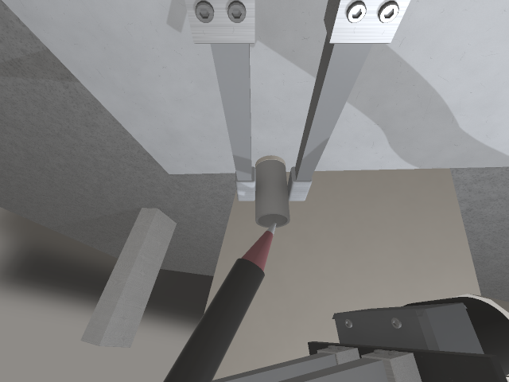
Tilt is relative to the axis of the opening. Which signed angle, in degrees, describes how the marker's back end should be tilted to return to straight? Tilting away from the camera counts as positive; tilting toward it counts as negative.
+11°

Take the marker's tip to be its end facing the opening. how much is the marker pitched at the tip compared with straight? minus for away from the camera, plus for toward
-11°

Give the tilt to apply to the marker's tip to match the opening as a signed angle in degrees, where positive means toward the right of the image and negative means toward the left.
-26°

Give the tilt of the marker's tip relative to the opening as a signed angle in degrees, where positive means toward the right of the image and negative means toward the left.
+26°

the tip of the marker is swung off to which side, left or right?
right

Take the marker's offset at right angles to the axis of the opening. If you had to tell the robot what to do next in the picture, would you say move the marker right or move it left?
I'd say move it left.

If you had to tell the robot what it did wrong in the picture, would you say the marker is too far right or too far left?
I'd say it's too far right.
